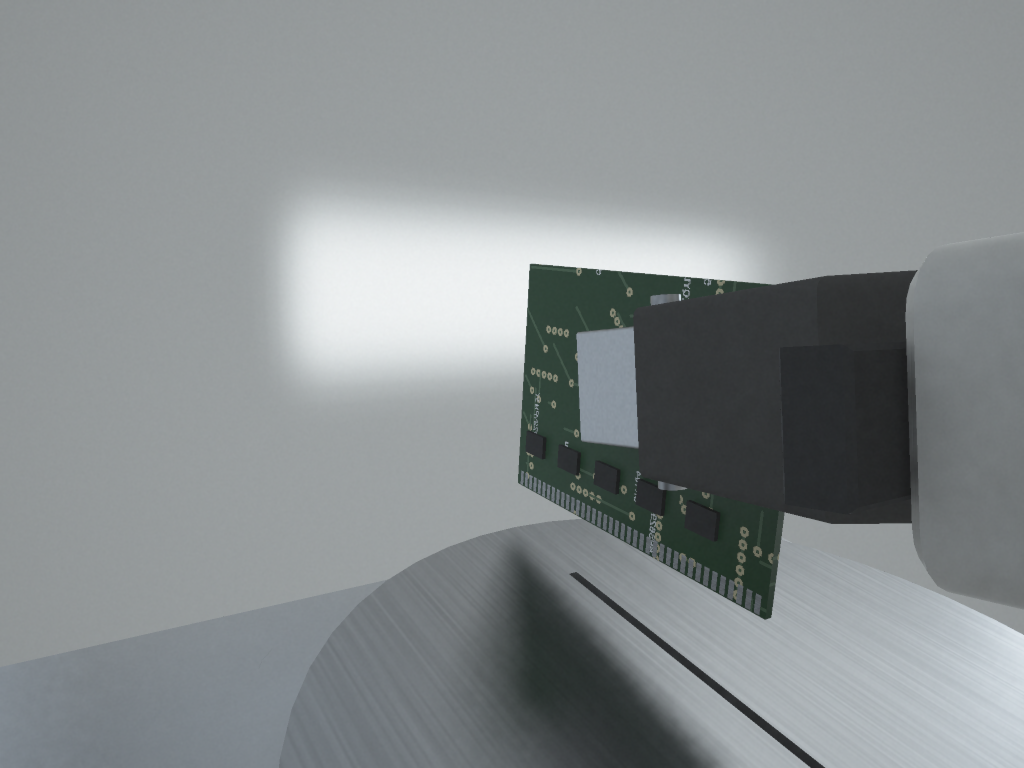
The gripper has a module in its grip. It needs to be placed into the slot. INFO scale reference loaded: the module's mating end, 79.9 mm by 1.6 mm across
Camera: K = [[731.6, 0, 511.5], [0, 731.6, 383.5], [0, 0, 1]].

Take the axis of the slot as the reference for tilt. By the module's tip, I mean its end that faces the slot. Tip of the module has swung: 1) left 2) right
2

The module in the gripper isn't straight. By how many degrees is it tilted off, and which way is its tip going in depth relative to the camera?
3.7°, tip toward the camera

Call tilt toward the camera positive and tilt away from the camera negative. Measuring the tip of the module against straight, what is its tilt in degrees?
+3.7°

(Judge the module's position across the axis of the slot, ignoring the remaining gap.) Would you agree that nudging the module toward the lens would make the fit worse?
No

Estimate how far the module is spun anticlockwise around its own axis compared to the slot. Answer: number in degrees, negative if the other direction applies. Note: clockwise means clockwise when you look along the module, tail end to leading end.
-1.6

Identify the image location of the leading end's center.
(618, 537)

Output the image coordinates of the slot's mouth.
(704, 677)

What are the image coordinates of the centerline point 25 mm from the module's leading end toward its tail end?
(627, 426)

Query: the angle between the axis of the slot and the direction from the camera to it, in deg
55.8°

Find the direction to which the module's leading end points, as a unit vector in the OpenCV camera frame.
[-0.05, 0.98, 0.19]

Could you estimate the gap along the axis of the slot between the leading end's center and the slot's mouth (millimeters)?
12.6 mm

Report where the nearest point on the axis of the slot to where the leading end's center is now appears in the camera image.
(716, 618)

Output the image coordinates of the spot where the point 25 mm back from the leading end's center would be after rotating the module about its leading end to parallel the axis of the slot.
(635, 429)

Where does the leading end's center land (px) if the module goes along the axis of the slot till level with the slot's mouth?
(610, 587)
